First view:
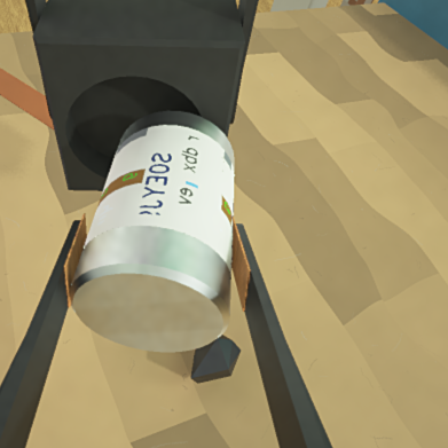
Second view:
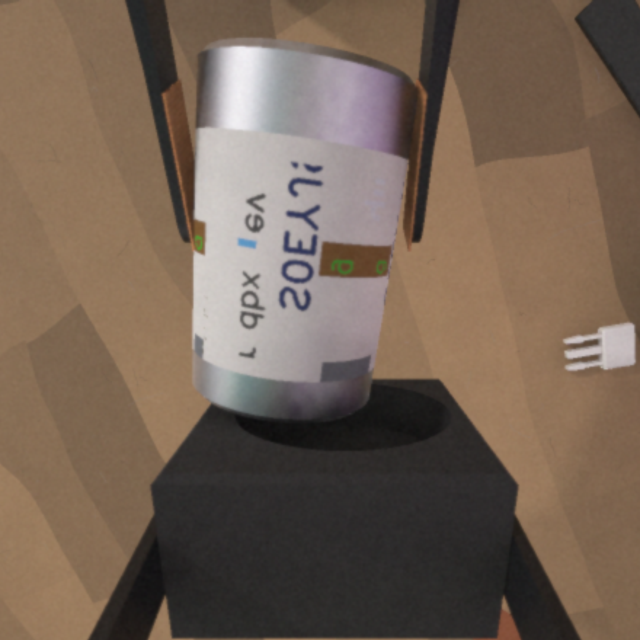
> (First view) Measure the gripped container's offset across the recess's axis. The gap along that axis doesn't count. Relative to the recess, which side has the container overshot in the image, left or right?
Right
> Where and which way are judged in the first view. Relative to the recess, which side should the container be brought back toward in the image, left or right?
Left
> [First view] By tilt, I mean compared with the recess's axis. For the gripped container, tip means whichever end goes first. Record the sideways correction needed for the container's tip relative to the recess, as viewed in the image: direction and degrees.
Left, 7.3°
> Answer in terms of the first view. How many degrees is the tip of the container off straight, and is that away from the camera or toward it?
3.7°, away from the camera
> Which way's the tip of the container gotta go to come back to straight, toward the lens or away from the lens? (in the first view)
Toward
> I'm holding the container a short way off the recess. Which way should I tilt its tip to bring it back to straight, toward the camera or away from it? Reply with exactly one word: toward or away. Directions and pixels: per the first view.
toward
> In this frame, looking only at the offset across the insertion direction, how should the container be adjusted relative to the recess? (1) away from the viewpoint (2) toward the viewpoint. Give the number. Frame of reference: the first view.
2
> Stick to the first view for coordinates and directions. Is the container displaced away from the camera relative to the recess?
Yes
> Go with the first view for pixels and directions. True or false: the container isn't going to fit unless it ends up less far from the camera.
True
